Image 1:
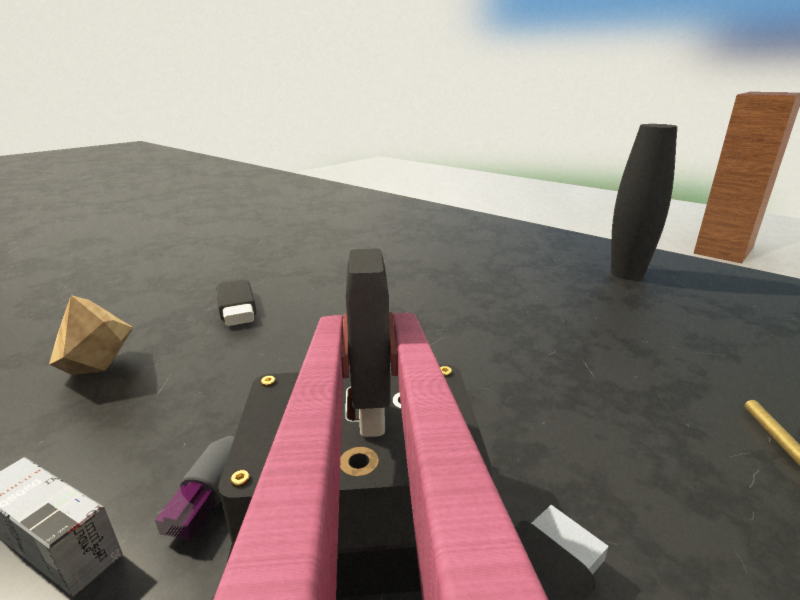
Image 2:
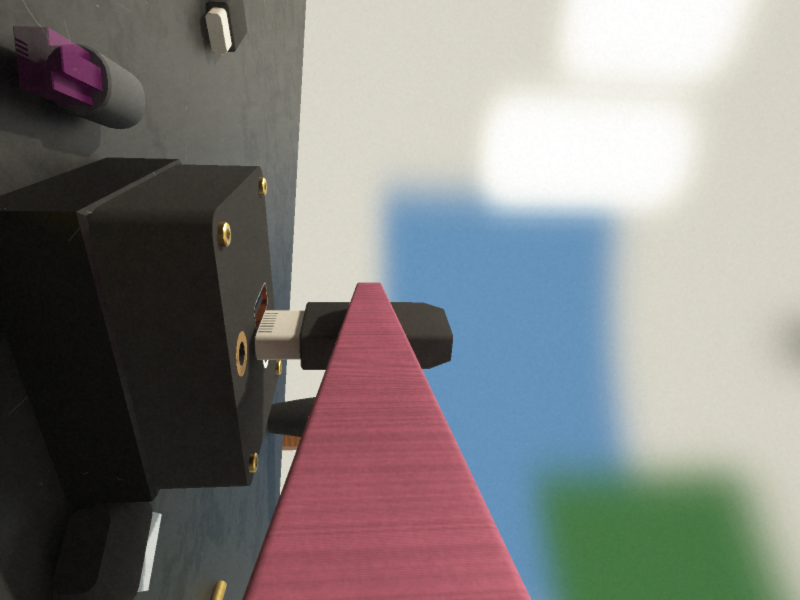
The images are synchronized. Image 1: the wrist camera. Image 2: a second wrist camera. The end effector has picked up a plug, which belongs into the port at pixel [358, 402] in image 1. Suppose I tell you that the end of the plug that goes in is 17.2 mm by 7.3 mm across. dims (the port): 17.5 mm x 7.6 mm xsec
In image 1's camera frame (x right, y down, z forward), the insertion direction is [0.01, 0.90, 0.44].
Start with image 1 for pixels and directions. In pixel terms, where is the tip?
(372, 417)
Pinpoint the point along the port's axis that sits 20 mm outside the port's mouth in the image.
(355, 349)
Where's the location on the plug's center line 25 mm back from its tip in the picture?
(369, 347)
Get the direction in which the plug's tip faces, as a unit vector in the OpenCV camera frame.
[0.01, 0.90, 0.44]
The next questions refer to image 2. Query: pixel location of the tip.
(260, 334)
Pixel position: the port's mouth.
(261, 305)
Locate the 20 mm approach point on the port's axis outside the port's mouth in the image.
(331, 305)
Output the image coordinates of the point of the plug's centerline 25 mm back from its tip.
(353, 334)
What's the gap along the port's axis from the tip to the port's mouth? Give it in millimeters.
1.2 mm
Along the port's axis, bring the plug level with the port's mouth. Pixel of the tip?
(256, 334)
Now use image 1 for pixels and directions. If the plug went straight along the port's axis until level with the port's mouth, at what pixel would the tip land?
(372, 420)
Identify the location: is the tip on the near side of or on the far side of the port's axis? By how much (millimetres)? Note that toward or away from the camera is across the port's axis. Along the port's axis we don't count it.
9.2 mm to the near side
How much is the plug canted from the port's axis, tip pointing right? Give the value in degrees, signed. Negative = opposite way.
0
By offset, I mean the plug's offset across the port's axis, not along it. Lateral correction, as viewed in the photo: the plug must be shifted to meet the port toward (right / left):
Left
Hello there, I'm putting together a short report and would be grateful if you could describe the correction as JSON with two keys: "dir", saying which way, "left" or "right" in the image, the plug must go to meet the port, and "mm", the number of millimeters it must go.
{"dir": "left", "mm": 3.9}
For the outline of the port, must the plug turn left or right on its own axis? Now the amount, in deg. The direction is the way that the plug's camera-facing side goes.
0°
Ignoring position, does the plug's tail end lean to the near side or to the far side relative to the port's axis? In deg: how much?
0°
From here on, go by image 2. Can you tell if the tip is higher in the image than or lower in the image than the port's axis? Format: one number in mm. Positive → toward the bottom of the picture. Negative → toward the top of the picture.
7.9
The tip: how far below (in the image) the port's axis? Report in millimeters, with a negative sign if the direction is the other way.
7.9
